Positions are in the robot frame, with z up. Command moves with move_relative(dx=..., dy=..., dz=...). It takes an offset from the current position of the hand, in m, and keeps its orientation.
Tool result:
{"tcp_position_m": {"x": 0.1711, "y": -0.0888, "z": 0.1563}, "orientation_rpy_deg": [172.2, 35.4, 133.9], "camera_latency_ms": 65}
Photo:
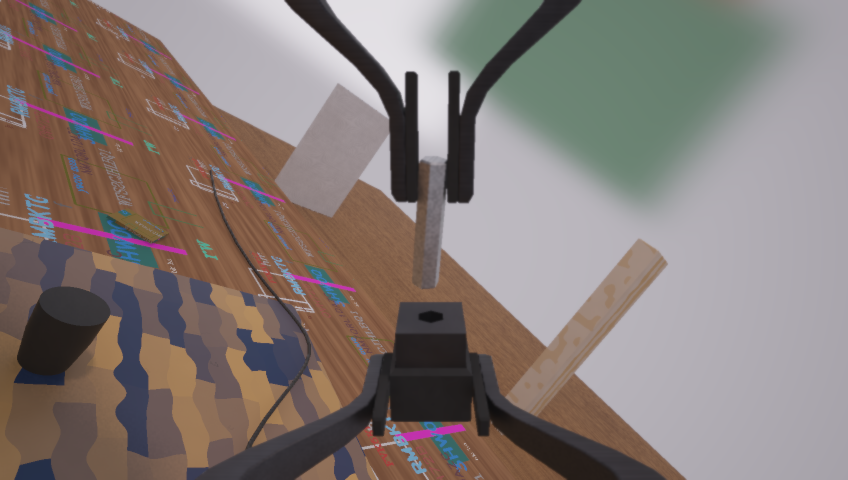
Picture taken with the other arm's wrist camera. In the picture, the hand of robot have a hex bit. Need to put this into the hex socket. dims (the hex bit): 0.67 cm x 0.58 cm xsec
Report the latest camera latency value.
65 ms

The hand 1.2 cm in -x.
move_relative(dx=-0.0120, dy=0.0000, dz=0.0000)
